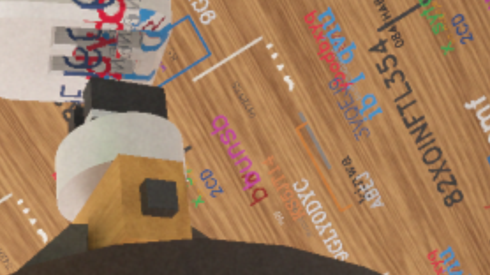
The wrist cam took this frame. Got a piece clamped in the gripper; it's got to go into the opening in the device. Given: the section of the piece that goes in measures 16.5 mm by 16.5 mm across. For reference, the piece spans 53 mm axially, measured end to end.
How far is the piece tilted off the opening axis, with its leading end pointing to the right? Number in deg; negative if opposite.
-3
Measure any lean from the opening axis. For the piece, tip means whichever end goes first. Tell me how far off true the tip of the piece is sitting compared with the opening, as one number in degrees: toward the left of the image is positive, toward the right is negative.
3°
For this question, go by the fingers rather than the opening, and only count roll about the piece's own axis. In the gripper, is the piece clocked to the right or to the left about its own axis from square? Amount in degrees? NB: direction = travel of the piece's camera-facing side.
Right, 18 degrees
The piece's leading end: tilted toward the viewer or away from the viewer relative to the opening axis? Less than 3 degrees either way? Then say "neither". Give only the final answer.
Away
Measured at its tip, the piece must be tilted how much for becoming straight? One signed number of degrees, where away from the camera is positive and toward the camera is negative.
-8°
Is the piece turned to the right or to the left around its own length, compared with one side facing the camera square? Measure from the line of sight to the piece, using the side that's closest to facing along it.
Right
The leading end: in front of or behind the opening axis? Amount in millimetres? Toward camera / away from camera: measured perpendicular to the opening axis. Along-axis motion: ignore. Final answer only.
Behind, 2 mm
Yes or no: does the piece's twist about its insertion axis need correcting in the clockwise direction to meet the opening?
No
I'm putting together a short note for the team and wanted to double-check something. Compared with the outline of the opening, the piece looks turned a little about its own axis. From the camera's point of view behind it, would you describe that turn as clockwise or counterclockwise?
Clockwise
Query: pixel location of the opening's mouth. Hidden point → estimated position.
(96, 54)
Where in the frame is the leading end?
(114, 102)
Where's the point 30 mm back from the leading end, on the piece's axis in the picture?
(124, 227)
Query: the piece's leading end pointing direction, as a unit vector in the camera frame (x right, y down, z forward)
[-0.06, -0.90, 0.44]
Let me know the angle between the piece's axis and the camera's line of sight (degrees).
56 degrees
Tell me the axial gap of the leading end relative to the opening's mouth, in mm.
11 mm
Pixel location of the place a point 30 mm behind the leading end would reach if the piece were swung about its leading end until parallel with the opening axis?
(116, 235)
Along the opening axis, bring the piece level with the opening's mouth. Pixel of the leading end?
(114, 58)
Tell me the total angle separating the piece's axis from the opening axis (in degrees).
8 degrees
